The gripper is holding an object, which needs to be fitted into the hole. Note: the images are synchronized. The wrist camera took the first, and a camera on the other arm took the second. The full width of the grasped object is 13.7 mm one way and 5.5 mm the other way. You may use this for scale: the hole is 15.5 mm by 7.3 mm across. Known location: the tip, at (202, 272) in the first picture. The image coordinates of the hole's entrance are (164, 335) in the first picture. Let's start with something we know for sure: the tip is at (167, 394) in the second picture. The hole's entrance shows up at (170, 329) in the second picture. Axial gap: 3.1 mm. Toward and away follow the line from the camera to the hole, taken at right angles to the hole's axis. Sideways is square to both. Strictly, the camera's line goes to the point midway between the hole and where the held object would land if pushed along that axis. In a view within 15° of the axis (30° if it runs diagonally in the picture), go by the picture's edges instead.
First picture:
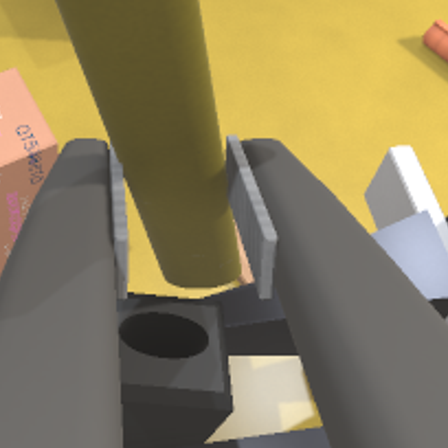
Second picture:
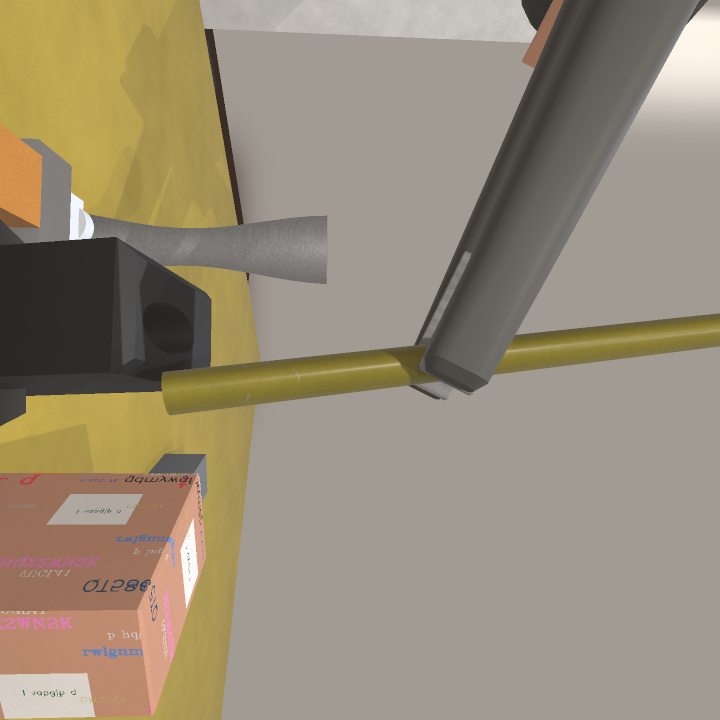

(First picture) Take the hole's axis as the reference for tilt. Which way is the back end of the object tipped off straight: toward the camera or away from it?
The back end is tipped toward the camera.
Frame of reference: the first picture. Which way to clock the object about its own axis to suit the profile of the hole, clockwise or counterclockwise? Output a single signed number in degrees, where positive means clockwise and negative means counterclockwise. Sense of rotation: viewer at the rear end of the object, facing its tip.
1
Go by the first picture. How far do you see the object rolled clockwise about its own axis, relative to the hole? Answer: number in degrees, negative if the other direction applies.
-1
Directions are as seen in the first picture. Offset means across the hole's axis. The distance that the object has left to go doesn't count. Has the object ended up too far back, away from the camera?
Yes
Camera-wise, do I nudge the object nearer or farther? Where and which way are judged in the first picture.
nearer
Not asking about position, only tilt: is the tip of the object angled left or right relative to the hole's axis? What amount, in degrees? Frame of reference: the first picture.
right, 14°
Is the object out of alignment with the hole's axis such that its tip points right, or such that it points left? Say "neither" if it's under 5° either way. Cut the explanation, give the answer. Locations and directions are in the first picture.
right
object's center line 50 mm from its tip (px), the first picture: (164, 137)
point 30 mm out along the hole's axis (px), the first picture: (215, 249)
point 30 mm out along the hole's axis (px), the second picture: (378, 319)
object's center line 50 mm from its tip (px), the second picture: (511, 354)
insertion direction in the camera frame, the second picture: [-0.99, 0.04, 0.13]
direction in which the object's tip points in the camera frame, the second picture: [-0.96, 0.11, -0.26]
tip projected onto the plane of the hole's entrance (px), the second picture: (145, 394)
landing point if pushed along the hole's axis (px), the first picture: (197, 280)
